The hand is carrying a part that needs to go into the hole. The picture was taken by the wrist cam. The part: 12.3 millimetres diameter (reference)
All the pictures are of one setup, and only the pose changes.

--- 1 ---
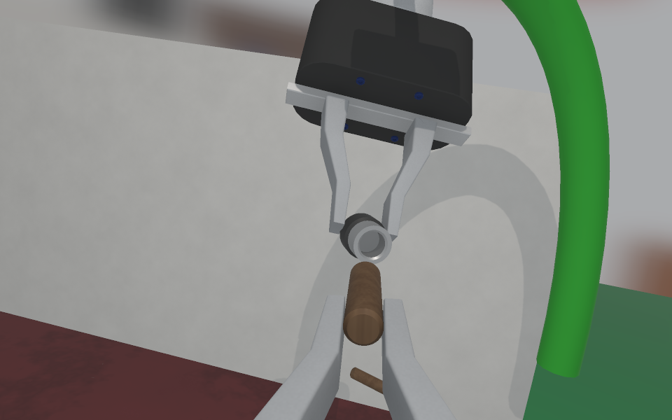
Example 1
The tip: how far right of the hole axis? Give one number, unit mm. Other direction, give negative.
-11.6
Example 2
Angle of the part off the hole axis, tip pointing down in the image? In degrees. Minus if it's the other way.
-0.4
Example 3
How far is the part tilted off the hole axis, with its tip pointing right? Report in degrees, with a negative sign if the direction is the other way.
17.3
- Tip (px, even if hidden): (365, 274)

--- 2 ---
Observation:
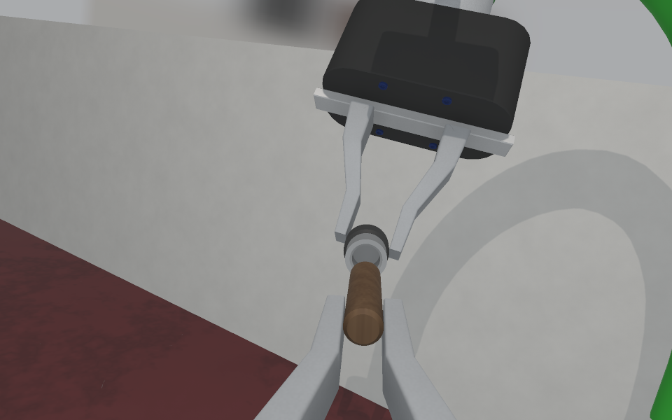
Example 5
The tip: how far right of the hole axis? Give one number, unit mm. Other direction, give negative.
0.0
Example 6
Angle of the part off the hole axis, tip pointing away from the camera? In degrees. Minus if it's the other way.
0.0
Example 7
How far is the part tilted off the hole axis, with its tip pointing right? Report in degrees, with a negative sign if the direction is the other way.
0.0
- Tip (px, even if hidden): (365, 274)

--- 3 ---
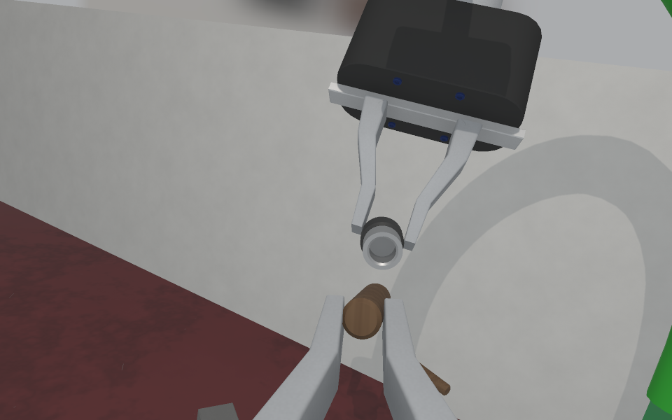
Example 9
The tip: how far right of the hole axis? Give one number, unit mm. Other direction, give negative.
-3.9
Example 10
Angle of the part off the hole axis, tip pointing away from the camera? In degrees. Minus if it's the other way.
18.7
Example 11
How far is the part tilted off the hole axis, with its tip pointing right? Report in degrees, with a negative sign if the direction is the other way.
5.3
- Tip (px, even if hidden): (375, 298)

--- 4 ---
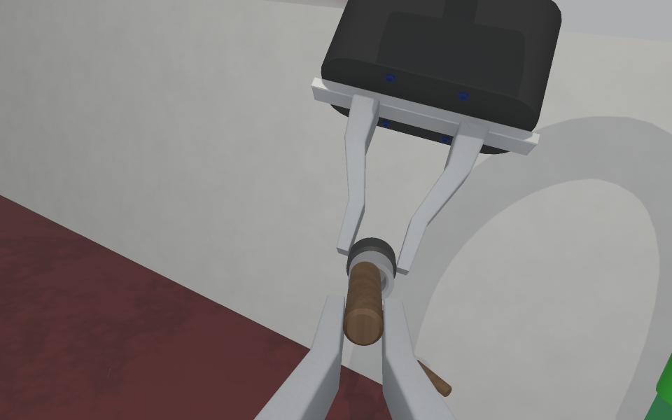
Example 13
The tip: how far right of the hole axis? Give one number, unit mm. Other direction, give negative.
-2.4
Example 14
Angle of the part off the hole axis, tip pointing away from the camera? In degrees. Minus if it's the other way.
6.4
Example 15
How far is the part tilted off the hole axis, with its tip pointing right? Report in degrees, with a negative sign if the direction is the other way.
-0.5
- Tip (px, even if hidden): (365, 274)

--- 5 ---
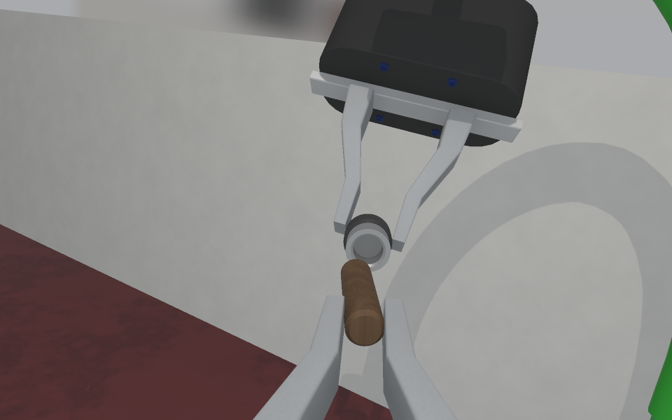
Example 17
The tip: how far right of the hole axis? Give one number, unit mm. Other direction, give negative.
-5.1
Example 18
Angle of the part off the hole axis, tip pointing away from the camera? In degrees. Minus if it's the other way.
-1.5
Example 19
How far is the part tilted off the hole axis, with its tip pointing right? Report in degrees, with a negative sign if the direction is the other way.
-4.7
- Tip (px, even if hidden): (355, 272)

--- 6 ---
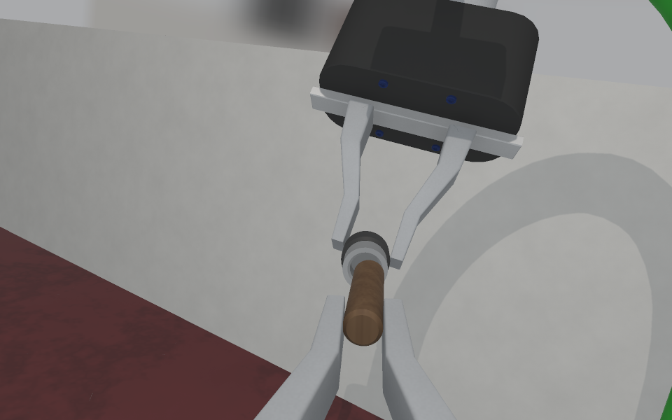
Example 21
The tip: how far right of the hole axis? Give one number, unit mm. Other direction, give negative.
1.7
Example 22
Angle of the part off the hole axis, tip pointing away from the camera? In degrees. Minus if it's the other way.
-1.8
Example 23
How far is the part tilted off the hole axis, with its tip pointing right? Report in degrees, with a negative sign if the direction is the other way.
2.2
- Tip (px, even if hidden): (369, 273)

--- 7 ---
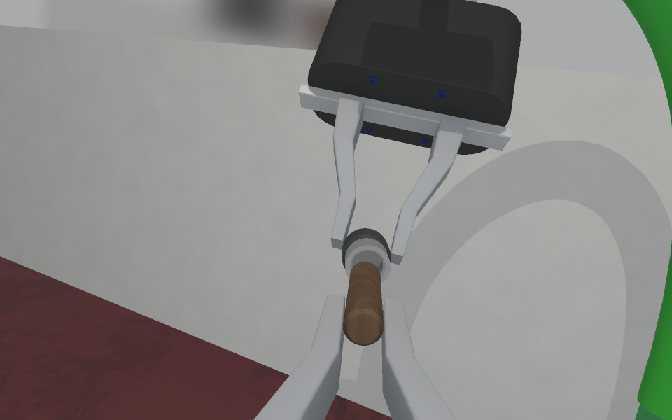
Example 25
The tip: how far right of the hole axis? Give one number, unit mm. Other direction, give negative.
-1.6
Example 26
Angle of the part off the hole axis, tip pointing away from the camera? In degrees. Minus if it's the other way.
0.7
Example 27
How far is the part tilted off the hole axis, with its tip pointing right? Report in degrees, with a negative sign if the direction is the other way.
3.8
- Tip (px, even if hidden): (365, 274)

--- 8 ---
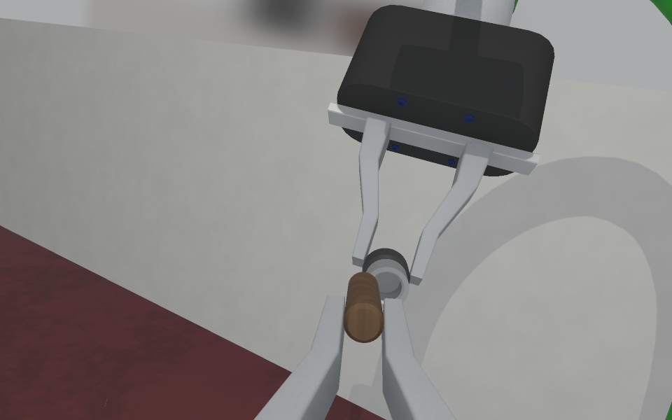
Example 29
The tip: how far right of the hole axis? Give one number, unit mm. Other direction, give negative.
-9.8
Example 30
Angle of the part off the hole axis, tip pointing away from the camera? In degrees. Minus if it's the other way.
7.8
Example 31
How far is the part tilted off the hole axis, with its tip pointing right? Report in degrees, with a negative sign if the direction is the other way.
-1.5
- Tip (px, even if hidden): (363, 285)
